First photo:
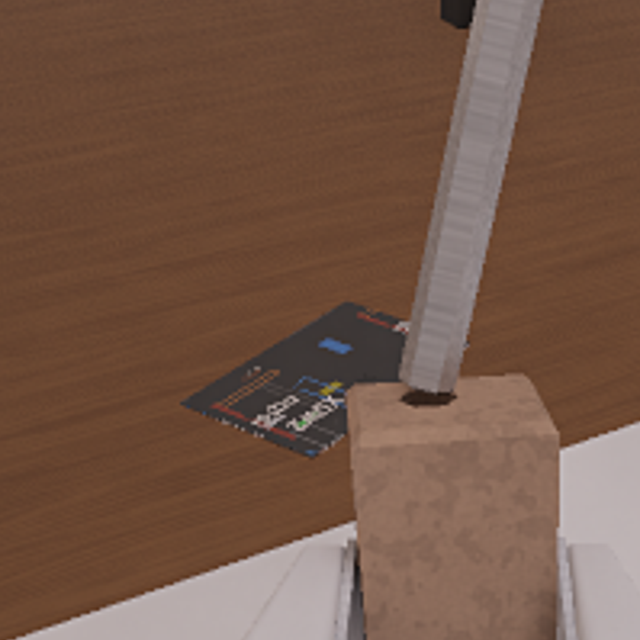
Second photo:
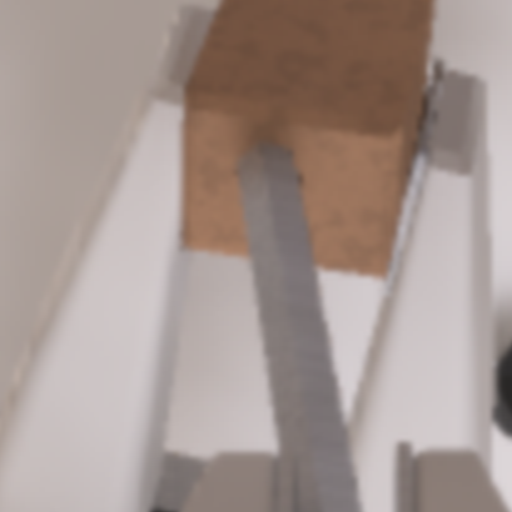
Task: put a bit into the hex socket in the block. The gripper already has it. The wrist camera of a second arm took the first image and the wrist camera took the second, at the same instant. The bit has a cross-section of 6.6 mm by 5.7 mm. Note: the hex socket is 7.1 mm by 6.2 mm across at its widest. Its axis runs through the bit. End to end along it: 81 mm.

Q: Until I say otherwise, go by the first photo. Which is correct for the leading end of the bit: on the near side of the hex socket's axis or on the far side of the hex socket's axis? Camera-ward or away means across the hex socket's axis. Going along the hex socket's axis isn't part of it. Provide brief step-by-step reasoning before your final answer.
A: The first photo: tip at (425, 387), hex socket at (428, 397)
The second photo: tip at (267, 167), hex socket at (268, 176)
Let g be the gap along the axis, d the offset away from the first photo's camera, and s the offset to the right in the first photo
s ≈ -0.2 mm
In the first photo it looks 1.2 mm out along the axis: 0.95 g + 0.32 d = 1.2
In the second photo it looks -0.8 mm out along the axis: 0.55 g - 0.83 d - 0.12 s = -0.8
Solving: g = 0.8 mm, d = 1.5 mm
=> far side
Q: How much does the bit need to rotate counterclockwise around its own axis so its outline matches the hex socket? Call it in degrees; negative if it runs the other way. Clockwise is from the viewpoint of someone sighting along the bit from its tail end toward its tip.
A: 14
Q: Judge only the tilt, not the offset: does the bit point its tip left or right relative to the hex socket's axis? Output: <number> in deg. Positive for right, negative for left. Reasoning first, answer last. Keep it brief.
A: Tip at (425, 387)
30 mm back along its center line: (484, 116)
If it were straight, that would be at (412, 110)
The difference has a component of 72.1 px right
At about 9.53 px/mm, that's 72.1 / 9.53 = 7.6 mm
Its tail end leans asin(7.6 / 30) = 15° that way, so its tip points left
=> -15
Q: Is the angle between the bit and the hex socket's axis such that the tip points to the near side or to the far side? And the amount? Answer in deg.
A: near side, 4 degrees
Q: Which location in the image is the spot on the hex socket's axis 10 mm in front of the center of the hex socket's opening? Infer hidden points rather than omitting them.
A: (424, 311)
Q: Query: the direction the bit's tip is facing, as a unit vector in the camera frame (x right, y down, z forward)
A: [-0.23, 0.90, 0.38]
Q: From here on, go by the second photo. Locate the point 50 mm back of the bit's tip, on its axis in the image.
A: (320, 480)
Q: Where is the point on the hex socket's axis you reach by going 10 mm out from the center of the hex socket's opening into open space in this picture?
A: (251, 230)
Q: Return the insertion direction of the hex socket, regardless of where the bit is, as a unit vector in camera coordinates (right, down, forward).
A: [0.11, -0.66, 0.74]
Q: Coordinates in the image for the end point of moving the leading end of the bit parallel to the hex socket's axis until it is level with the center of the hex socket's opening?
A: (268, 163)
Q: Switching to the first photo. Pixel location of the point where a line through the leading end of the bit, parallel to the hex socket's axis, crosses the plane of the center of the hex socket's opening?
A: (426, 393)
